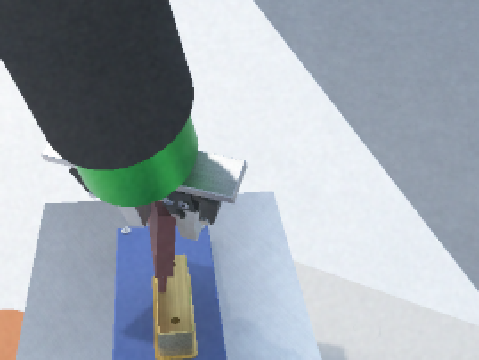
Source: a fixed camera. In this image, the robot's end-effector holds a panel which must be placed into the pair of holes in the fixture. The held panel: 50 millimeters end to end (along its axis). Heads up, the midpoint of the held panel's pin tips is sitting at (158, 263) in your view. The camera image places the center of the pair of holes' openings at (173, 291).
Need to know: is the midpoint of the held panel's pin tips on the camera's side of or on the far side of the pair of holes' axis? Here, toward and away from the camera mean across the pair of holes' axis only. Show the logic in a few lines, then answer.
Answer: Leading end at (158, 263), pair of holes at (173, 291)
Gap along the axis ≈ 0.9 mm
Pushed straight in, it lands at (158, 264)
Its miss has a component of 27.0 px away from the camera
Scale that way ≈ 1.25 px/mm
Offset = 27.0 / 1.25 = 21.6 mm
Answer: far side
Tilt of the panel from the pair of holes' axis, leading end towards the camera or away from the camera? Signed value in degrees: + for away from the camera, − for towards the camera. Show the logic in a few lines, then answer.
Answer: Leading end at (158, 263)
30 mm back along its center line: (160, 217)
If it were straight, that would be at (157, 216)
The difference has a component of 0.9 px towards the camera
At about 1.12 px/mm, that's 0.9 / 1.12 = 0.8 mm
Its back end leans asin(0.8 / 30) = 2° that way, so its leading end points away from the camera
Answer: 2
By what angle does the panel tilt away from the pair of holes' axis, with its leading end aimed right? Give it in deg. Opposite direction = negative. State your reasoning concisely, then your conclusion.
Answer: Leading end at (158, 263)
30 mm back along its center line: (160, 217)
If it were straight, that would be at (157, 216)
The difference has a component of 2.9 px right
At about 1.91 px/mm, that's 2.9 / 1.91 = 1.5 mm
Its back end leans asin(1.5 / 30) = 3° that way, so its leading end points left
Answer: -3
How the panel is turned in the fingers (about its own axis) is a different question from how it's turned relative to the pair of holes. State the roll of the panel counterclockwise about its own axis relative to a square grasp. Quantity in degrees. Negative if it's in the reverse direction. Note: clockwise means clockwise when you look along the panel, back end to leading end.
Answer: 30
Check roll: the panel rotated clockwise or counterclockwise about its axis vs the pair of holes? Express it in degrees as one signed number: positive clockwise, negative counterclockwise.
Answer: -4
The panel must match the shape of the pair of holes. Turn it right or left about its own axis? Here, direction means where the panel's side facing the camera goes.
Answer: left
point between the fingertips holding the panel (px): (167, 220)
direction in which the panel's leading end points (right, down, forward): [-0.07, 0.93, 0.36]
